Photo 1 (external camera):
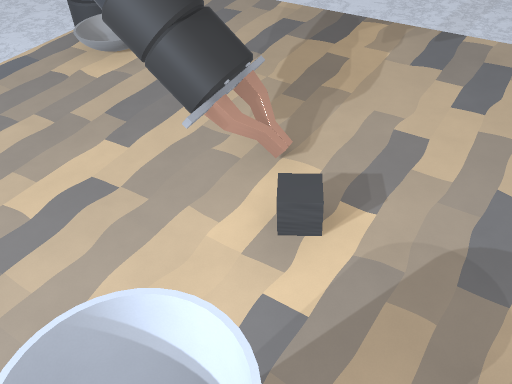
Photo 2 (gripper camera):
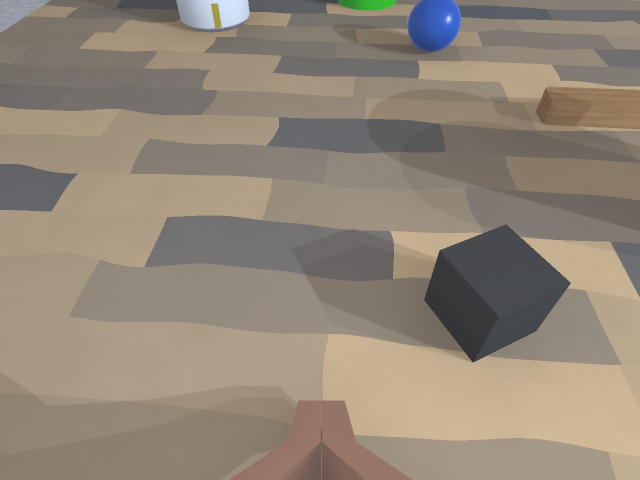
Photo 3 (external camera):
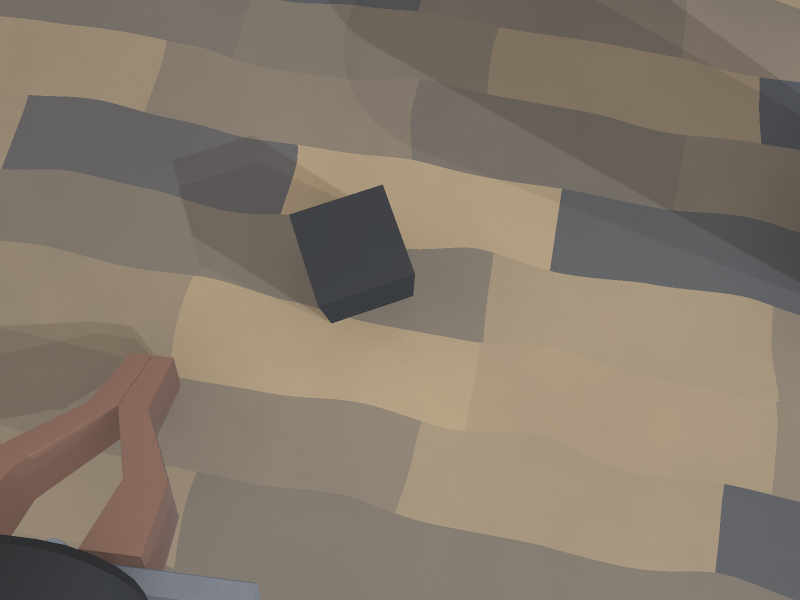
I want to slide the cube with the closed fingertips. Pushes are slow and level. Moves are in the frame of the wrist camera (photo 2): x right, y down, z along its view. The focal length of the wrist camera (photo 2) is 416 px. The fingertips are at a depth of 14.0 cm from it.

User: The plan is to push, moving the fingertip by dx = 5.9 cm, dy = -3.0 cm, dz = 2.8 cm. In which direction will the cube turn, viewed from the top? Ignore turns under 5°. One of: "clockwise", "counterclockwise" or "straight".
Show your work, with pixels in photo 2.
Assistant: The push goes from [321, 420] to [468, 314].
In photo 2, it goes mostly right.
The center of mass is at [489, 292]. Projected to the push's height, it's at [483, 304].
The push's line passes through the center of mass.
Pushing right, through the center of mass, slides it with almost no turn.
Answer: straight

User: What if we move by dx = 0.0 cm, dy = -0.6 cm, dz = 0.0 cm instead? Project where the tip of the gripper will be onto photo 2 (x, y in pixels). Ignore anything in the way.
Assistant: [321, 403]

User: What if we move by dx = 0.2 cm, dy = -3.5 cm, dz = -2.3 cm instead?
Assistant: [327, 332]

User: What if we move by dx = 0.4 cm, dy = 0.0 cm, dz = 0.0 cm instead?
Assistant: [334, 420]

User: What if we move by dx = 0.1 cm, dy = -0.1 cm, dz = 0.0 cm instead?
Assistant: [324, 418]
